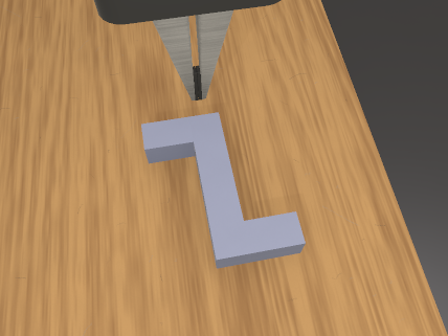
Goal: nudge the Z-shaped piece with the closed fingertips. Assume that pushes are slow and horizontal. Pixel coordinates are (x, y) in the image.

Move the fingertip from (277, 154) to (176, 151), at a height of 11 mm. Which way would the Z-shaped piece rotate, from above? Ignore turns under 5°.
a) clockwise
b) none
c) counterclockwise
c
